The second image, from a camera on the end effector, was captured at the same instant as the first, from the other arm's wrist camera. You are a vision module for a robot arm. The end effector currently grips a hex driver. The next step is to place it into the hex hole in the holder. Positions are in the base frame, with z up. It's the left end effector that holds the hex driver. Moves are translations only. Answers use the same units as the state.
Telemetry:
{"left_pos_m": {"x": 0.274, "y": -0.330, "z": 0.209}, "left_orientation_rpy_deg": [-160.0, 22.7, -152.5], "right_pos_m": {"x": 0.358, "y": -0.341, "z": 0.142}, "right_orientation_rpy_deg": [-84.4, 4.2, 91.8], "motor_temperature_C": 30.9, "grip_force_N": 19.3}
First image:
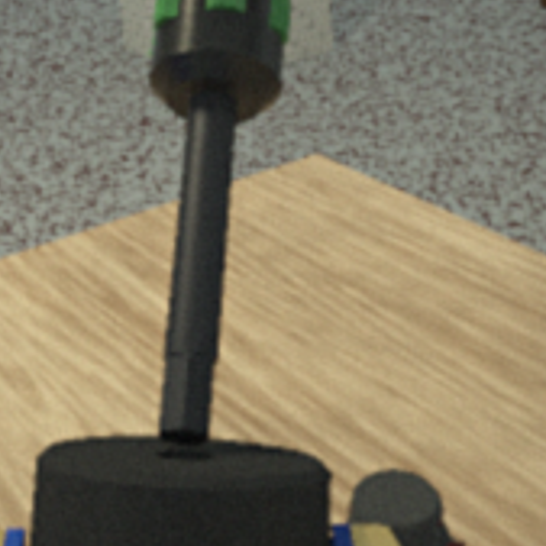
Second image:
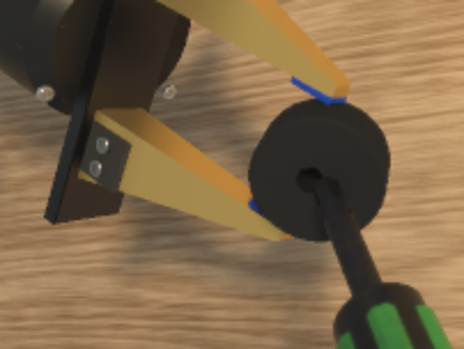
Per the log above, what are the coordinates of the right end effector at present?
{"x": 0.358, "y": -0.341, "z": 0.142}
